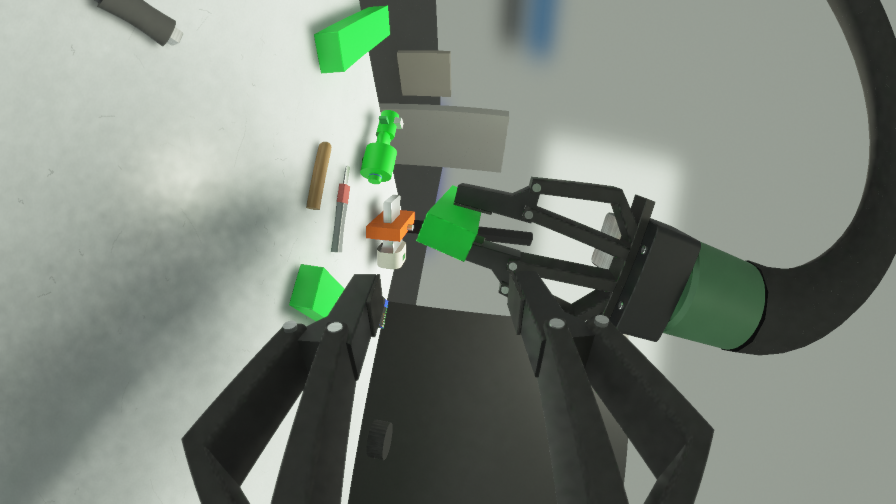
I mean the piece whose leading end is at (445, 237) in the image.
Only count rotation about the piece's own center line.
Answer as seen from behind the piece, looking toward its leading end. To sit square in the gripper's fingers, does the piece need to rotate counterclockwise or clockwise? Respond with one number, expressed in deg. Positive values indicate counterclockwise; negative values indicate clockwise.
-9
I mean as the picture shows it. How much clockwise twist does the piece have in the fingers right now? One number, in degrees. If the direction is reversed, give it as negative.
9
